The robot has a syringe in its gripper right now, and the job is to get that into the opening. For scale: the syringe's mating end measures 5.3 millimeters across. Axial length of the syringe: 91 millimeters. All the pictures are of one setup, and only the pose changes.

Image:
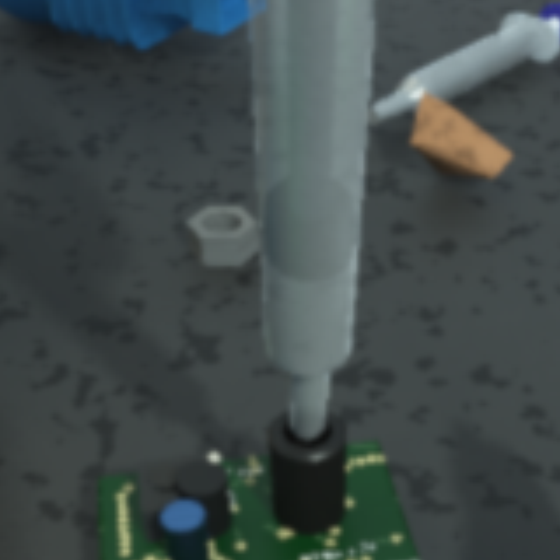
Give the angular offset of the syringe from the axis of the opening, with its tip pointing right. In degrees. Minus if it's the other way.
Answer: -1

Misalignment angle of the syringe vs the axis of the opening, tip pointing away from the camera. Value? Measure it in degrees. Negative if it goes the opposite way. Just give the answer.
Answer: 14

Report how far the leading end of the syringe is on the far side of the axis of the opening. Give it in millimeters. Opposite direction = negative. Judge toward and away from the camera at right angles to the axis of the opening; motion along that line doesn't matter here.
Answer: 0.4
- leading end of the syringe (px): (307, 425)

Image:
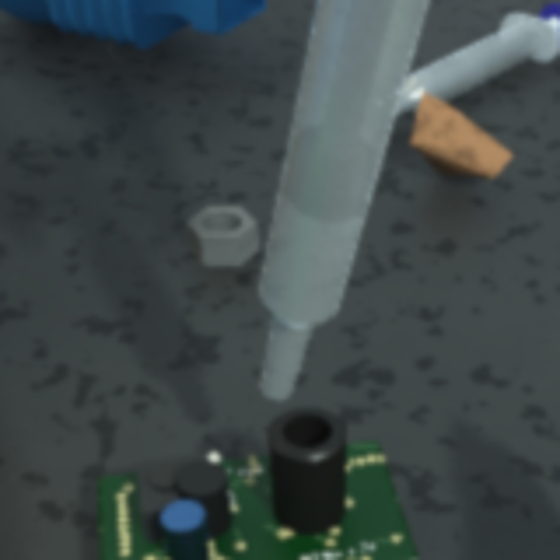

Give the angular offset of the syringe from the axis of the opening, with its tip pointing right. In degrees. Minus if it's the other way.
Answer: -12

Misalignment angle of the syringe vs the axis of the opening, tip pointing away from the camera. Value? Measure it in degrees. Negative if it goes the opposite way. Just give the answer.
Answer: 8

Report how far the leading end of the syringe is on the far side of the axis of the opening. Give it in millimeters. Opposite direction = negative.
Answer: 7.4
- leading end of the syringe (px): (276, 388)

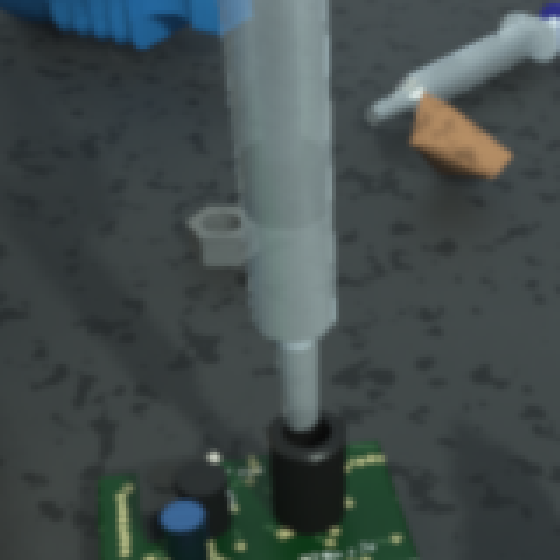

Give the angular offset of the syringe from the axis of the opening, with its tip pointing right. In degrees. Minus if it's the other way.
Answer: 1

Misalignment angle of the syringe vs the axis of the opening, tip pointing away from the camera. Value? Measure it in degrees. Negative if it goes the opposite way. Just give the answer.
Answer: 2

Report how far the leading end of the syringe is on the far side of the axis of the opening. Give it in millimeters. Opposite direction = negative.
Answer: 2.2
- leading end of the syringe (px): (300, 419)

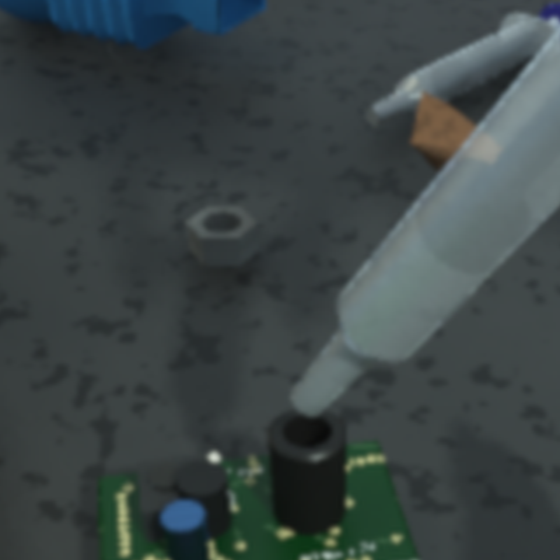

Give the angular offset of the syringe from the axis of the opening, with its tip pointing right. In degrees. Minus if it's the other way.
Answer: -28

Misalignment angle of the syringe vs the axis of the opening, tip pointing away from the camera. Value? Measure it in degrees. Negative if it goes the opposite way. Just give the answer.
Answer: 16

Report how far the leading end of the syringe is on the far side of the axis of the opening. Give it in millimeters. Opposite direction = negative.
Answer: -4.4
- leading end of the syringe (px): (306, 400)

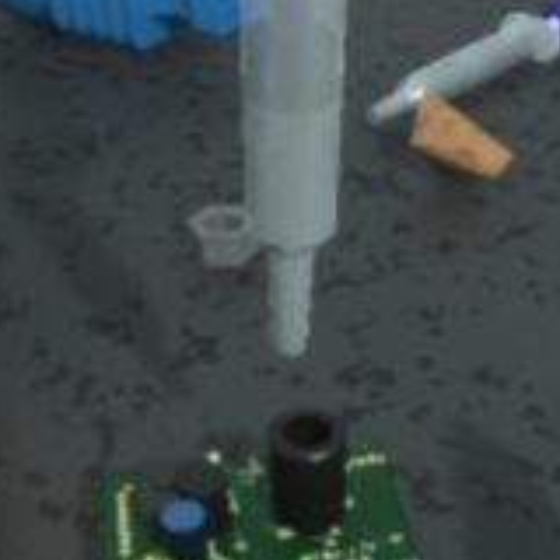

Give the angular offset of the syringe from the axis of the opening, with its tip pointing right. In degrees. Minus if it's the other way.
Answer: -2

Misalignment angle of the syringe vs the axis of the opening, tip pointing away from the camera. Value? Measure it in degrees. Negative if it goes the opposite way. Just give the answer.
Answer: 0

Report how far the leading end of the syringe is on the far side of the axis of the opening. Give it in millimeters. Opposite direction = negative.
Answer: 3.3
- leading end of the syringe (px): (289, 344)

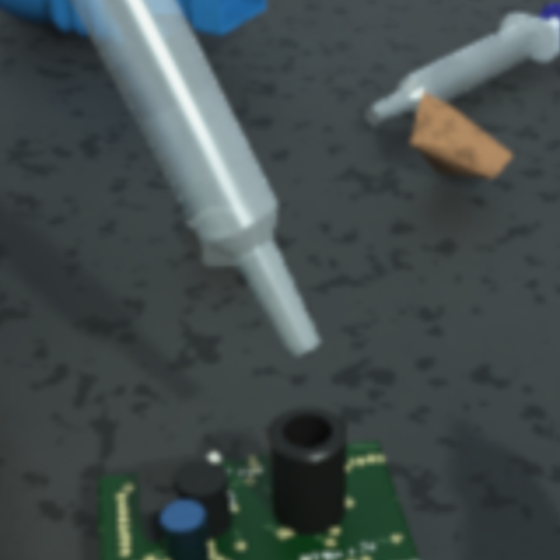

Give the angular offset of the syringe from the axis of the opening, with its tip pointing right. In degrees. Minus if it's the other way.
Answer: 25

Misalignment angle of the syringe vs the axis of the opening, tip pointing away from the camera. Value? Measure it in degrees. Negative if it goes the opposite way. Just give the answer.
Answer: -21

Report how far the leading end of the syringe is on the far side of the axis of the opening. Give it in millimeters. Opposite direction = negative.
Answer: 2.1
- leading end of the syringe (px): (304, 347)

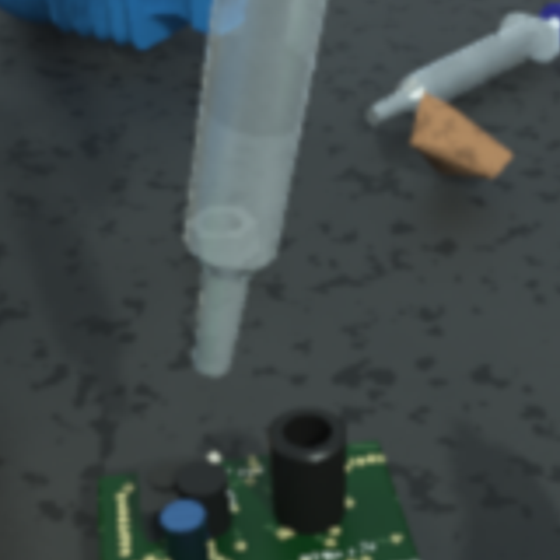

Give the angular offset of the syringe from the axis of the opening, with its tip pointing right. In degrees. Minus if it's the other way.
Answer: -12

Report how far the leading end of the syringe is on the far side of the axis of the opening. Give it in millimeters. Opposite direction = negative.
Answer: -0.6
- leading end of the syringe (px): (211, 364)

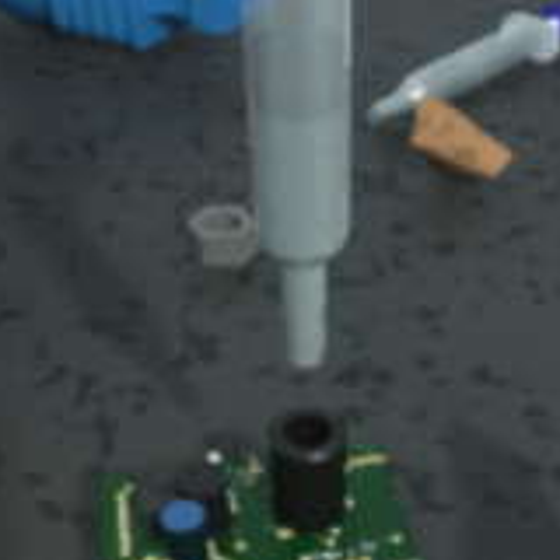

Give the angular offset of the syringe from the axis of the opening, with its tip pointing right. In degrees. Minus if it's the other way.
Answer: 0

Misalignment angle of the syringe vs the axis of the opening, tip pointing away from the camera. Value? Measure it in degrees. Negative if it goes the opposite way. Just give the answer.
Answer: 0

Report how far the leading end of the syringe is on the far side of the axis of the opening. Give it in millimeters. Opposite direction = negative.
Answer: 0.0
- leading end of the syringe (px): (305, 356)
